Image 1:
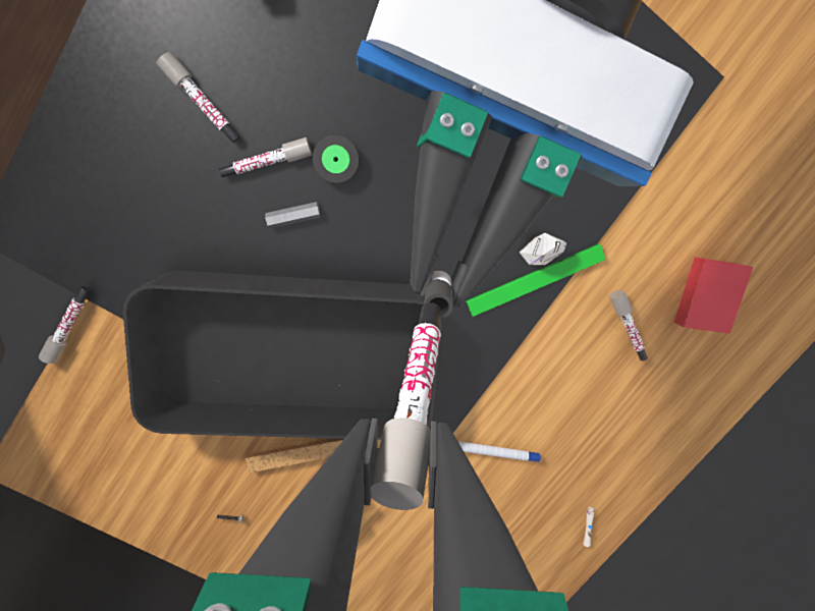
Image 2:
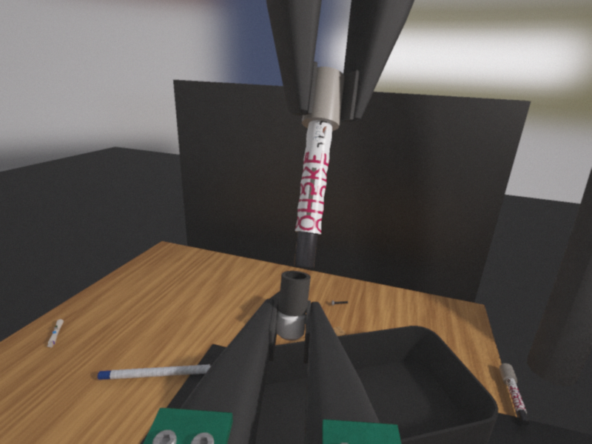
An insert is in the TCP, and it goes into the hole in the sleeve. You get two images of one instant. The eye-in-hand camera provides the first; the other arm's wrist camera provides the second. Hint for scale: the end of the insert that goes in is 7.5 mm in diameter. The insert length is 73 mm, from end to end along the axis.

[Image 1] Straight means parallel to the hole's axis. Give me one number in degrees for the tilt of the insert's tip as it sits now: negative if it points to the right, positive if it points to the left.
-6°
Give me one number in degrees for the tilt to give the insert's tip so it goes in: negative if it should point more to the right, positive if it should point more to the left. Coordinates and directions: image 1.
+6°
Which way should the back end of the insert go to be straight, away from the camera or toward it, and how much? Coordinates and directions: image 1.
Toward the camera, 14 degrees.
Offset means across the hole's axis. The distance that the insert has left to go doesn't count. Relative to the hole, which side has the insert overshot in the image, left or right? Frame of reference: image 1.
Left
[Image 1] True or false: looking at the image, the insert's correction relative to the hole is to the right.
True
